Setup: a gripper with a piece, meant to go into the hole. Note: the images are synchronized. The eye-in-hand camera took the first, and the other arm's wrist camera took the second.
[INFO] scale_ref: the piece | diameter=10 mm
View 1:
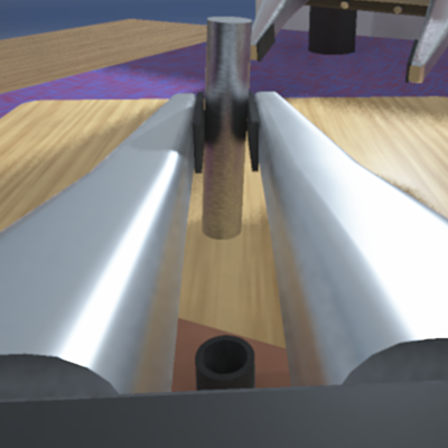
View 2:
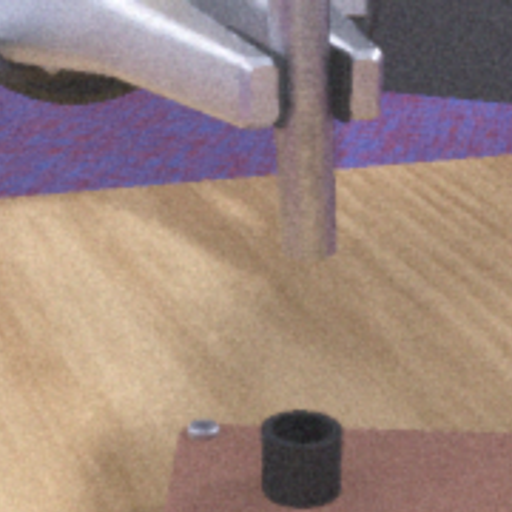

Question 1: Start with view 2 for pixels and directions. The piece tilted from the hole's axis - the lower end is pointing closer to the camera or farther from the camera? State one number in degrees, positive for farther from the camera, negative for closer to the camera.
+1

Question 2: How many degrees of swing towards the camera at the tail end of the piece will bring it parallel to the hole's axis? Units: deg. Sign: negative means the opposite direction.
-1

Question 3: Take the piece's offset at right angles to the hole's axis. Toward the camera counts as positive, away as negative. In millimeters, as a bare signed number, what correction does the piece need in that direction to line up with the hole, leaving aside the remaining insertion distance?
-2.3

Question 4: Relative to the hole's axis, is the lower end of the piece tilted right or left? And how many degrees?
right, 3°

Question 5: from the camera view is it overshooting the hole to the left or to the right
to the right

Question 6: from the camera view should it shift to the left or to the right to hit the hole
to the left

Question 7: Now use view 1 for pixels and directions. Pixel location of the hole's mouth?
(225, 356)

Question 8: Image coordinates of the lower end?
(221, 229)

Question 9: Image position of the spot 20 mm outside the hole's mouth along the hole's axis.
(223, 292)

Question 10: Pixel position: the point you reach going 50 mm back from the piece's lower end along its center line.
(229, 28)

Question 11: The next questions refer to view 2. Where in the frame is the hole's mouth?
(301, 428)

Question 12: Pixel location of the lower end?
(309, 249)

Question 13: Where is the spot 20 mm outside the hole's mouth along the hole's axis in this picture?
(302, 332)

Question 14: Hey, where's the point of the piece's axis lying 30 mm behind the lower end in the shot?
(301, 73)

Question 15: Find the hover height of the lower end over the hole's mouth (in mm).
36.6 mm

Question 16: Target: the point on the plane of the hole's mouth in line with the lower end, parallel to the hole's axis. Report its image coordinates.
(307, 434)

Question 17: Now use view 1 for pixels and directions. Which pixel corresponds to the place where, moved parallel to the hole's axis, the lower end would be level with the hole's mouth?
(224, 349)

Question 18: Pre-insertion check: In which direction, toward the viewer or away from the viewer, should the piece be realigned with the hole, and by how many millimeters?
Toward the viewer, 2.5 mm

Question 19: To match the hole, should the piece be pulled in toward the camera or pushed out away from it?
Pulled in
